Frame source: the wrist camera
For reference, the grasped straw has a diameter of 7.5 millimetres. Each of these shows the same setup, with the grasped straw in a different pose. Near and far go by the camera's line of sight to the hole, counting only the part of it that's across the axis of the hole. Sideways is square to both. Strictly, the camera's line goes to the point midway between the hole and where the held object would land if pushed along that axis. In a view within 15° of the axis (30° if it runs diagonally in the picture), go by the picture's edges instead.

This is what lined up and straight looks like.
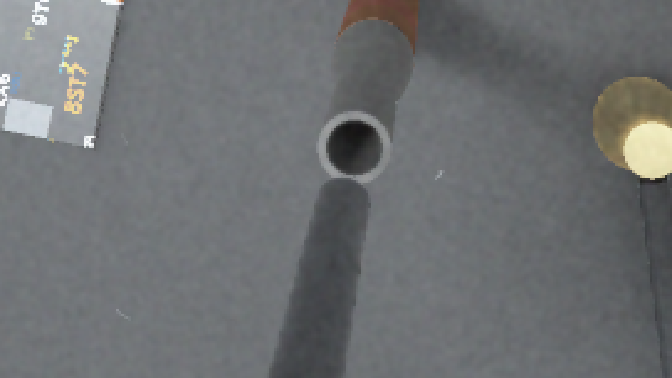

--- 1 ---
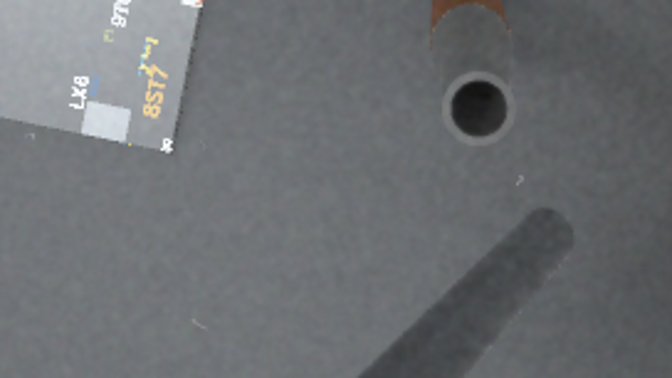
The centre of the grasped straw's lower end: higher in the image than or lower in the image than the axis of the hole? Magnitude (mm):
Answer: lower, 10.5 mm
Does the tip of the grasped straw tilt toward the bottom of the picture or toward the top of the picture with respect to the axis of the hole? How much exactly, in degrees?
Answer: up, 1 degree
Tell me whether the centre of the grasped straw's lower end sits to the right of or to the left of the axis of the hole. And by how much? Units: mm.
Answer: right, 8.2 mm
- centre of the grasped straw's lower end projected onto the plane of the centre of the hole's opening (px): [532, 177]

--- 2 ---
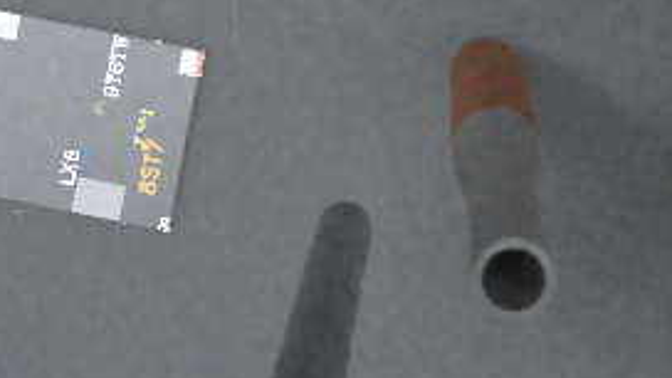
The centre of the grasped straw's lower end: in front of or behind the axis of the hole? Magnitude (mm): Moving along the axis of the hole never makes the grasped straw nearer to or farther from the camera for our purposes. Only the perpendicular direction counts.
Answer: in front, 6.4 mm
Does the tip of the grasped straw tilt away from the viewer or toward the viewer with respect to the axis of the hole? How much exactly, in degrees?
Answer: away, 3 degrees
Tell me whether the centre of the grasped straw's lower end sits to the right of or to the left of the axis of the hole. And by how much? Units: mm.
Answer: left, 23.2 mm
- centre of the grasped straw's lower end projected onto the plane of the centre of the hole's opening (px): [344, 228]

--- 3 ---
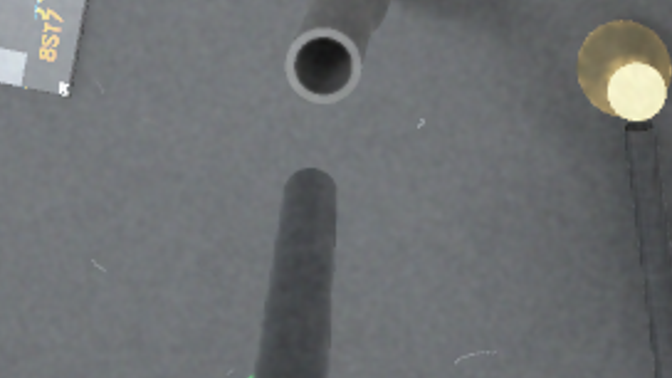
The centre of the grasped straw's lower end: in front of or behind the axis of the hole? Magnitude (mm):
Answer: behind, 12.4 mm
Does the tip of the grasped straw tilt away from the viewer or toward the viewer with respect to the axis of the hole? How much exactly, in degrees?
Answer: 0 degrees
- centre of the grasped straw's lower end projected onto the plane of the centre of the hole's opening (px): [322, 151]

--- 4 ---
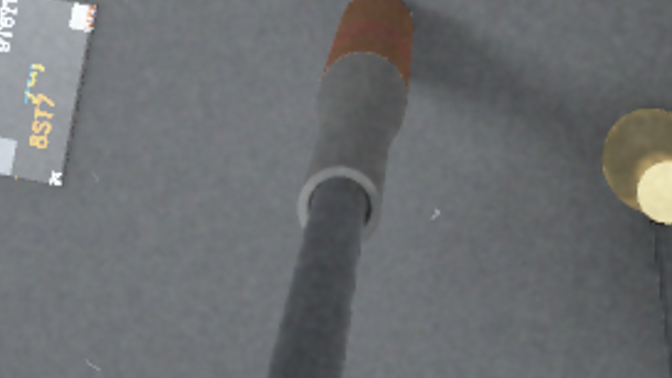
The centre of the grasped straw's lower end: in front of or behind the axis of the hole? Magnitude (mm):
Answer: in front, 0.6 mm
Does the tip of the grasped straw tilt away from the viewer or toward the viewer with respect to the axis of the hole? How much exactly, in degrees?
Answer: 0 degrees
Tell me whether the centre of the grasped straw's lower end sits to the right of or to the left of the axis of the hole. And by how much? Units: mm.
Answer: left, 0.1 mm
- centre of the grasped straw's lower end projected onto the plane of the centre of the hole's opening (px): [339, 204]

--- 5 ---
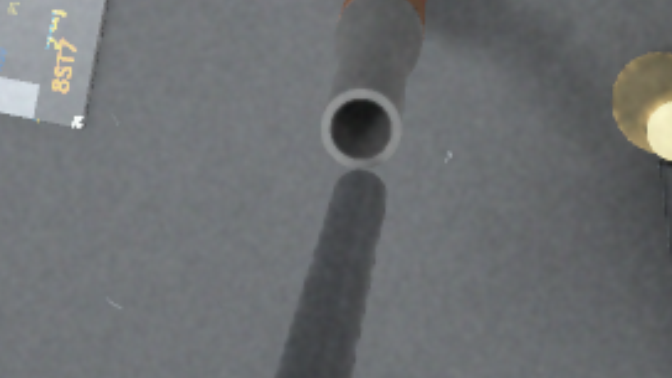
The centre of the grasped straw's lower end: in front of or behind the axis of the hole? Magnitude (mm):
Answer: behind, 7.0 mm
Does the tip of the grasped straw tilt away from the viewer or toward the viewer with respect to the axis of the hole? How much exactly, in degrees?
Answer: 0 degrees
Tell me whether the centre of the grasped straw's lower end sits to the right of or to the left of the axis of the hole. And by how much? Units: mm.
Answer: right, 1.5 mm
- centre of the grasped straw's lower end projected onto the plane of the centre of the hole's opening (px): [362, 179]

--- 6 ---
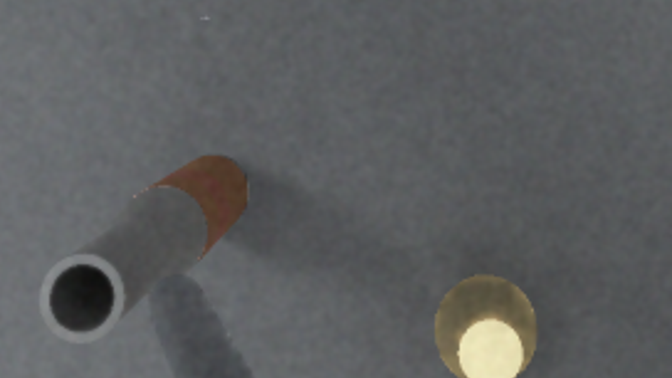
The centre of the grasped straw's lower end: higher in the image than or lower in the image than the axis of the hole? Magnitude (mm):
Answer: lower, 0.5 mm
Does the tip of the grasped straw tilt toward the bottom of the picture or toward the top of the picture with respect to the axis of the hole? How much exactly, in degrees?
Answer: up, 1 degree
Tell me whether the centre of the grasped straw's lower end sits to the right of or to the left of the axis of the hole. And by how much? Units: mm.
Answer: right, 12.9 mm
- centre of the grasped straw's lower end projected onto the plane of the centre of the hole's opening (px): [177, 301]

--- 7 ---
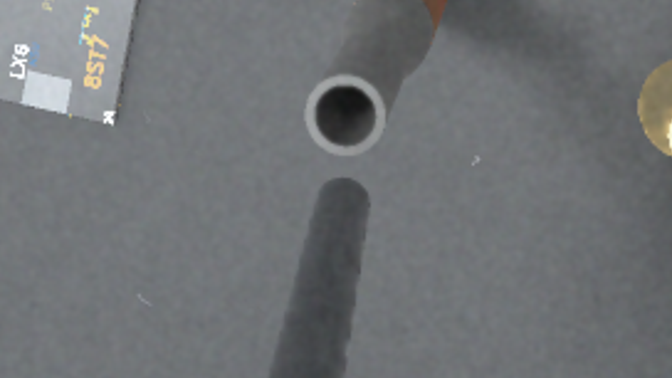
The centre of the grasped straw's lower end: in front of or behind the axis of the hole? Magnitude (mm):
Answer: behind, 9.2 mm
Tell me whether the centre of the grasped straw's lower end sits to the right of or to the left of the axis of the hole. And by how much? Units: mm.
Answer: right, 4.9 mm
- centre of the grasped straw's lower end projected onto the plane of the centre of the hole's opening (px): [349, 189]
